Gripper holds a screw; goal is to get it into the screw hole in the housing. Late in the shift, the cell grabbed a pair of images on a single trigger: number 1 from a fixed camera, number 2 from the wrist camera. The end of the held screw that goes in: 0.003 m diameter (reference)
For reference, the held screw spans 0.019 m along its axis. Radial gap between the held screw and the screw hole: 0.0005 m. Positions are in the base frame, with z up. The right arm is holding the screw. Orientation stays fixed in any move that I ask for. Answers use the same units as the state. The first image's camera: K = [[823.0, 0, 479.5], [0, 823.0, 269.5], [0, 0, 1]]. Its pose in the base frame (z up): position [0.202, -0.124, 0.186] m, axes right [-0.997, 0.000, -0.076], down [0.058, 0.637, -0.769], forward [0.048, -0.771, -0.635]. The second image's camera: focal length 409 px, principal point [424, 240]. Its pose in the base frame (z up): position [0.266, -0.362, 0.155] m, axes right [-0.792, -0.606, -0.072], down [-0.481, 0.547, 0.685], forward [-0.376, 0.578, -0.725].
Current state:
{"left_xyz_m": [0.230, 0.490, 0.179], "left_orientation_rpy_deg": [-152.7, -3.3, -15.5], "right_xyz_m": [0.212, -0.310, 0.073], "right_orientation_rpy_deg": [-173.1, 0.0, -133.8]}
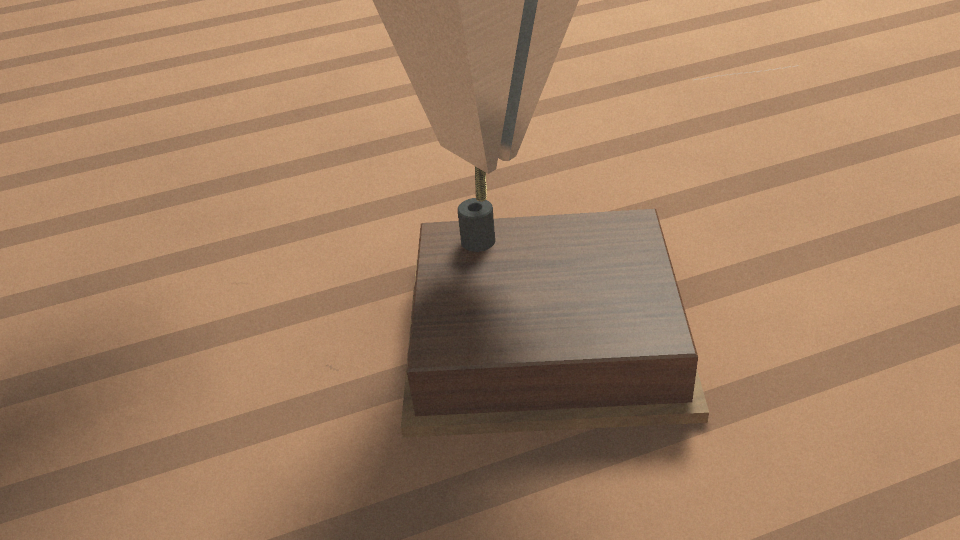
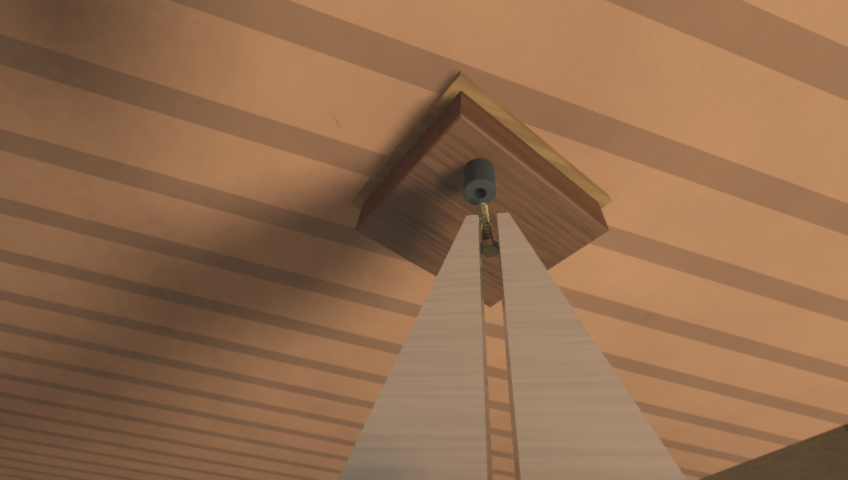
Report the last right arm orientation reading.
[-173.1, 0.0, -133.8]

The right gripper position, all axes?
[0.212, -0.310, 0.073]

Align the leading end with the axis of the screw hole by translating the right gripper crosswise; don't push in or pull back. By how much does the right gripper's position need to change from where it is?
[0.002, -0.001, 0.000]
